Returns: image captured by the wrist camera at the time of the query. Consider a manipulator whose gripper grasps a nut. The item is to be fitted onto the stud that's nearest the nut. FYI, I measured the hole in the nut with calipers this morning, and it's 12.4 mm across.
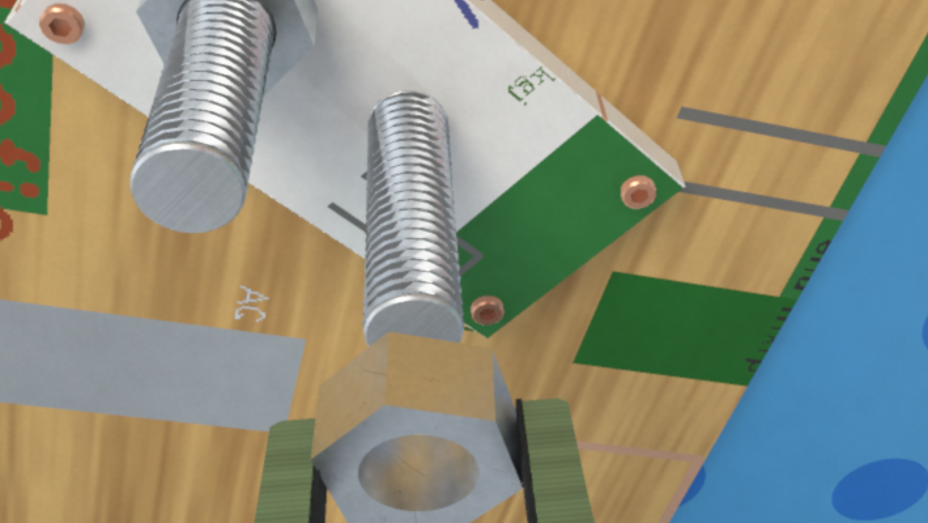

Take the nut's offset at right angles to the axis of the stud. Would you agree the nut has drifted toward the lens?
No
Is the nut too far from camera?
Yes
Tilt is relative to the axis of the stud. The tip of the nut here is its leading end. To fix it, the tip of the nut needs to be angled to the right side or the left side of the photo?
It needs to be angled to the left side.
